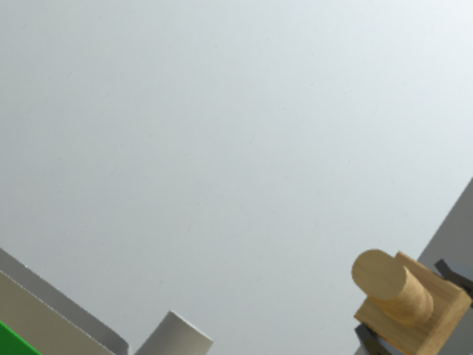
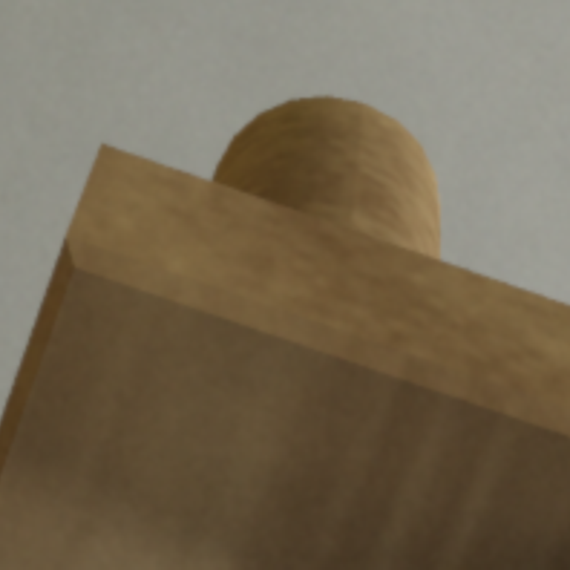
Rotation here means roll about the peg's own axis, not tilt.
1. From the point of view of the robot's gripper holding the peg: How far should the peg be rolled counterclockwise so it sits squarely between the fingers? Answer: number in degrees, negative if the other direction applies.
19

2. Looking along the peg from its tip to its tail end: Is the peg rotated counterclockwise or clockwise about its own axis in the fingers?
counterclockwise

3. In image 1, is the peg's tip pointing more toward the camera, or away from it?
toward
